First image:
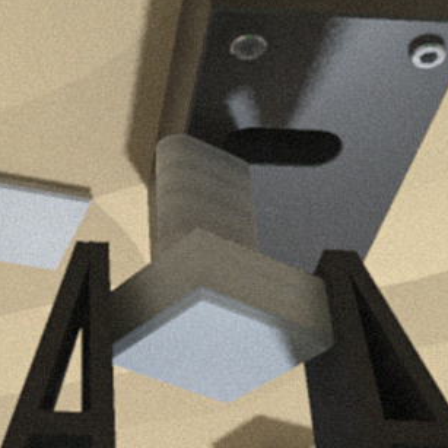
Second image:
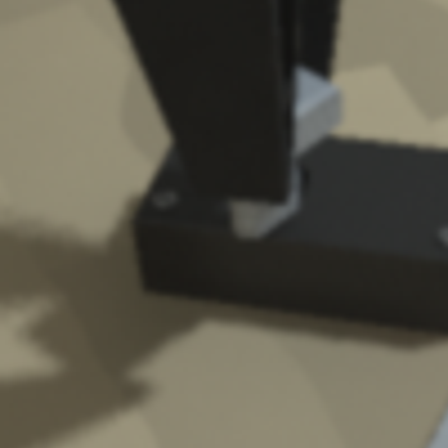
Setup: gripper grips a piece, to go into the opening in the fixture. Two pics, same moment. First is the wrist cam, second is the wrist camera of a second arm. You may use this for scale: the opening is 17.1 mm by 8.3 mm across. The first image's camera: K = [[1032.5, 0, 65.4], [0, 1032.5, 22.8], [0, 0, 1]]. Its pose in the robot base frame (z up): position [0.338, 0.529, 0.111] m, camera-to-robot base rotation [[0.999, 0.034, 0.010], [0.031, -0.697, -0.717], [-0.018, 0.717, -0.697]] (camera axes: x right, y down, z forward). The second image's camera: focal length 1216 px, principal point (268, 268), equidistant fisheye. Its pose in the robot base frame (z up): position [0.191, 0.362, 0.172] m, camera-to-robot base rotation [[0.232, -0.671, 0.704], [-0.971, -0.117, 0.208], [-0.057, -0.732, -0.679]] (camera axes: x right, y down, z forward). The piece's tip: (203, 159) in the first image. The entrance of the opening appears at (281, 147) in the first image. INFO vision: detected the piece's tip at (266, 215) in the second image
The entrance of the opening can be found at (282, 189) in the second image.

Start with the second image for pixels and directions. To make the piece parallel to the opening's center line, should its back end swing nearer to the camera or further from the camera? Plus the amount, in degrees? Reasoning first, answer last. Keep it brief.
If it were straight, the piece would be seen about 50° from end-on
It's seen about 48° from end-on
Its back end leans 50 - 48 = 2° nearer to the camera, so its leading end points further from the camera
=> 2 degrees further
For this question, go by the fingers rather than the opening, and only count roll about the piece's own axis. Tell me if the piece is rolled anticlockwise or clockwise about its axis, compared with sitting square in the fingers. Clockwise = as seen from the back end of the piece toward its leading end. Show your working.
Across its leading end, its midline runs from (239, 235) to (293, 195)
Square in the fingers, that would run from (256, 241) to (276, 190)
So it's rolled about 30° clockwise
=> Clockwise
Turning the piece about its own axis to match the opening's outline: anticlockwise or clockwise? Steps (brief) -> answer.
Across its leading end, its midline runs from (239, 235) to (293, 195)
Matched to the opening, that would run from (256, 241) to (276, 190)
So it's rolled about 30° clockwise
=> Anticlockwise
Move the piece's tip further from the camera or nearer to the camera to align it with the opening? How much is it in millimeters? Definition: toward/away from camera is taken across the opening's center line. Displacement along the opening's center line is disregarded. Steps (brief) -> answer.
The second image: leading end at (266, 215), opening at (282, 189)
The first image: leading end at (203, 159), opening at (281, 147)
Let g be the gap along the axis, d the offset away from the second image's camera, and s the offset to the right in the second image
s ≈ -3.4 mm
In the second image it looks -4.8 mm out along the axis: 0.78 g + 0.63 d + 0.01 s = -4.8
In the first image it looks -10.9 mm across the axis (right is positive): 1.0 d = -10.9
Solving: g = 2.7 mm, d = -10.9 mm
=> 10.9 mm further
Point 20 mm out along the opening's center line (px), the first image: (301, 271)
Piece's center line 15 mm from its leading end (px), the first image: (209, 252)
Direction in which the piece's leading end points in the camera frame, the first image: [0.04, -0.72, 0.70]
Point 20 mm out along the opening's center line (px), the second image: (277, 106)
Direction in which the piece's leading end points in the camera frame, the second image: [0.06, 0.72, 0.70]
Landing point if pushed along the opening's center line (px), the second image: (267, 226)
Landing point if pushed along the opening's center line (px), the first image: (201, 143)
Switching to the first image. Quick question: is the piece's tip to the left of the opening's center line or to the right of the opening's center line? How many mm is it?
11.1 mm left
